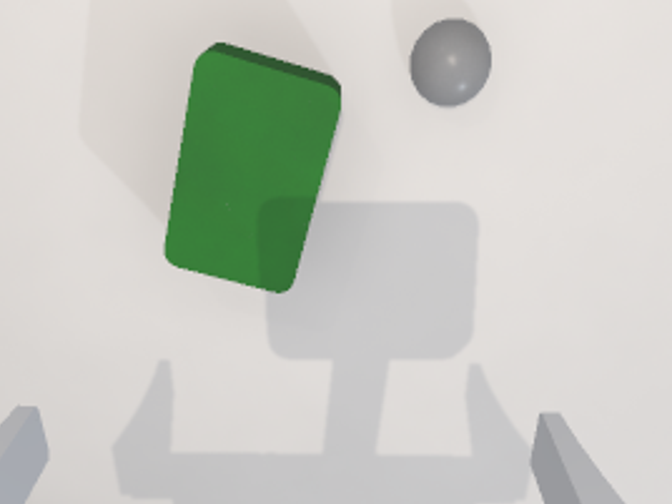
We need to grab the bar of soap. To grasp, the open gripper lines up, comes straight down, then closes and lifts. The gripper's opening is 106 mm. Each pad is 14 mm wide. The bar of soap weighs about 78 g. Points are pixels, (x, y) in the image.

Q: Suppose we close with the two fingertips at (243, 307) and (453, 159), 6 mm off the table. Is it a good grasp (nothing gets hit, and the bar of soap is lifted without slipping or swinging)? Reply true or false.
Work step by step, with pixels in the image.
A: Way in: clear.
The fingers overlap it by 18 mm from their tips.
They meet a corner or a slope.
That's too steep for friction to hold.
Answer: false
